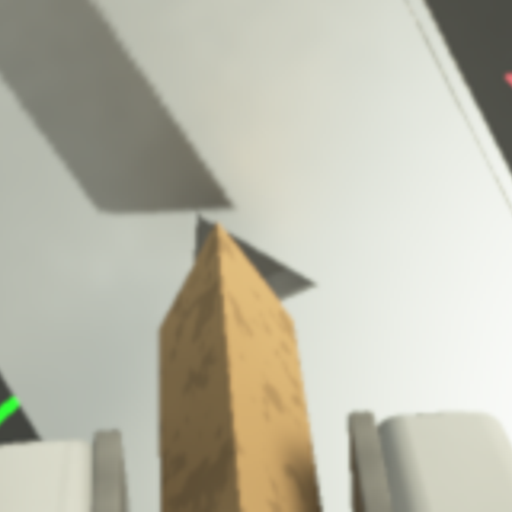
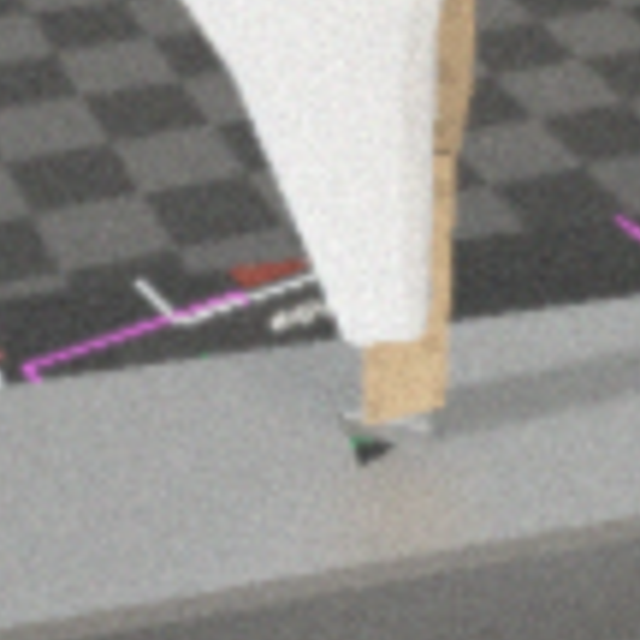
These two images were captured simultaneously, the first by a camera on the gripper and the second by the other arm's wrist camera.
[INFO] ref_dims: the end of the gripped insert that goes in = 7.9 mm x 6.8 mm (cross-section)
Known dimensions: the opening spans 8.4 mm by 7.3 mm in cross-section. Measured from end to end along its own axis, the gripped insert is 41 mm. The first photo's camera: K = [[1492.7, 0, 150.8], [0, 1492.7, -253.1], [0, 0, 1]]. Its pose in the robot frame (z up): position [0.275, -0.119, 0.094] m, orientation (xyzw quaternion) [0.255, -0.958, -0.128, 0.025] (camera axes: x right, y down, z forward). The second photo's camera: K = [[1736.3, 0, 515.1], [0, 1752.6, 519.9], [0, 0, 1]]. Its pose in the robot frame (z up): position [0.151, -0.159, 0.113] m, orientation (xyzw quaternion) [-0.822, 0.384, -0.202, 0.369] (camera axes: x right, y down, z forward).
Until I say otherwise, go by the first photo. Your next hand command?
Turn the gripped insert 22° counterclockwise, as seen from its back end. Shift the gripped insert 0.6 mm right and 1.8 mm farther from the camera. Then slide it straight in.
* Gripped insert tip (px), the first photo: (222, 286)
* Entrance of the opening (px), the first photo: (232, 280)
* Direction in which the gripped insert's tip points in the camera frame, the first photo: [0.00, -0.25, 0.97]
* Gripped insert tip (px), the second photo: (395, 404)
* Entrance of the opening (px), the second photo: (374, 434)
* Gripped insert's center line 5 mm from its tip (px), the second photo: (395, 359)
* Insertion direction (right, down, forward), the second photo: [-0.05, 0.76, 0.65]
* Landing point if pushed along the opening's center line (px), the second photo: (395, 432)
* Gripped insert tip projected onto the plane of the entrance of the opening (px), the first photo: (220, 254)
